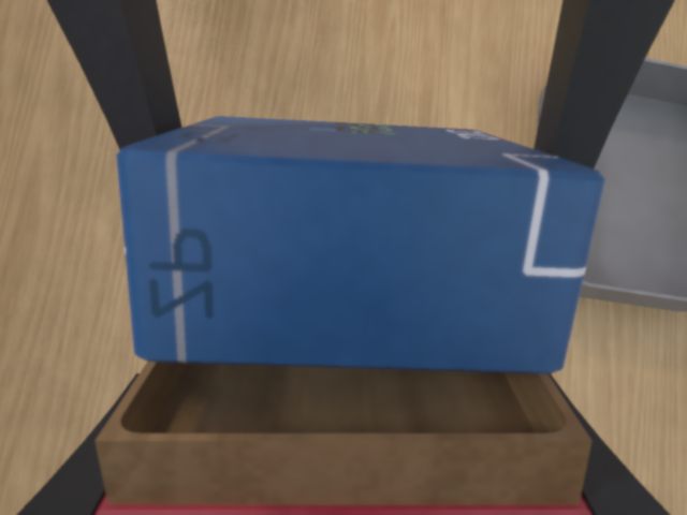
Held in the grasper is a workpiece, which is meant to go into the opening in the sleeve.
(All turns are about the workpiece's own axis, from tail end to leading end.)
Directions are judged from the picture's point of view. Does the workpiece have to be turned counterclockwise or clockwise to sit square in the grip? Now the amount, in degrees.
Clockwise, 7°

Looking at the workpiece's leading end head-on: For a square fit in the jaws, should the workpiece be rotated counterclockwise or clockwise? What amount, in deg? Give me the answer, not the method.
Counterclockwise, 7°

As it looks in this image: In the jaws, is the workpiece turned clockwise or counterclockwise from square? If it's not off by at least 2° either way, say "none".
Counterclockwise

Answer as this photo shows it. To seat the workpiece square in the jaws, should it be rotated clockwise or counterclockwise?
Clockwise
